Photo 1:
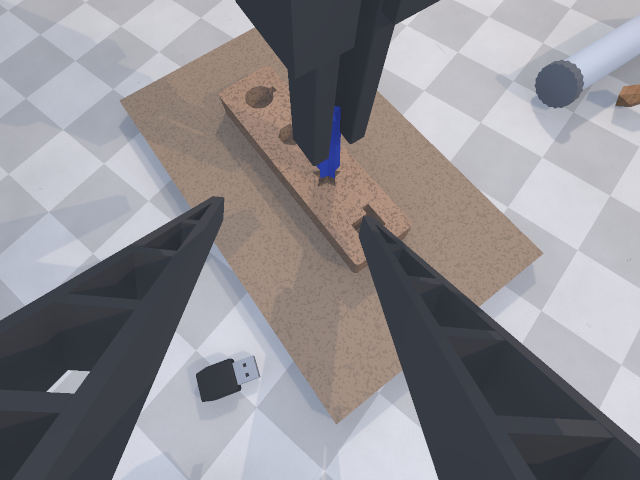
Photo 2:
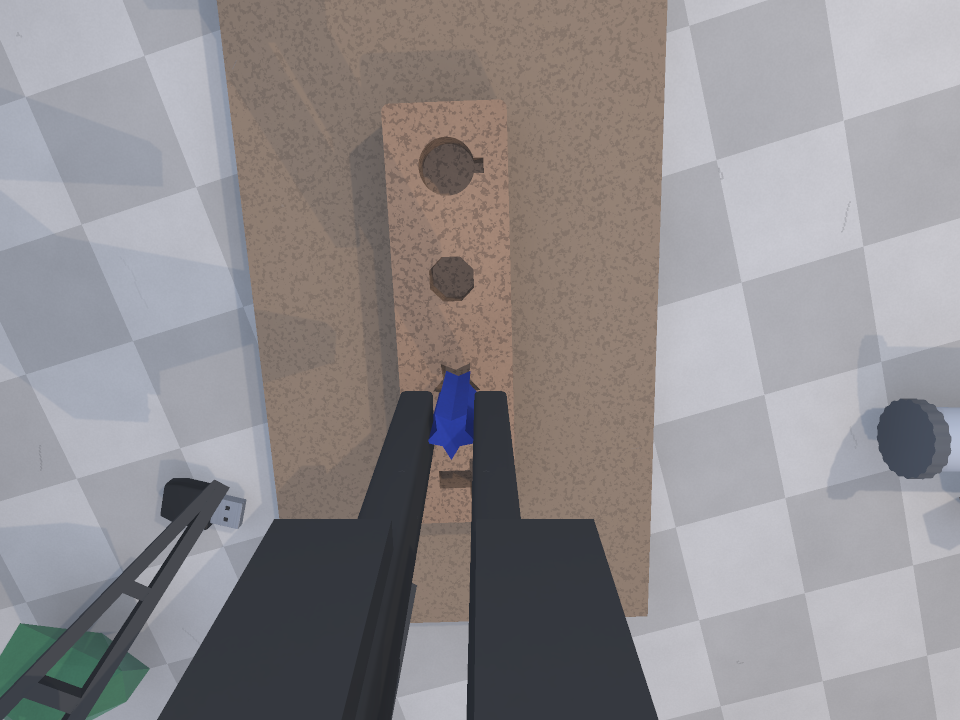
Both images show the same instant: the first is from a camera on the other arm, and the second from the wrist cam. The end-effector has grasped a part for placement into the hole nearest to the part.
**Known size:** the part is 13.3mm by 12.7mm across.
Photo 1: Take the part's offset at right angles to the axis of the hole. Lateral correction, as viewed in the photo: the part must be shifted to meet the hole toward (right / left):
Left

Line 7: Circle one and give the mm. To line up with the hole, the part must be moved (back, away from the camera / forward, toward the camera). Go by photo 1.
Forward, toward the camera, 0.6 mm

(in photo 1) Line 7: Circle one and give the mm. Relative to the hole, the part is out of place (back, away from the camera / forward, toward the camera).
Back, away from the camera, 0.6 mm
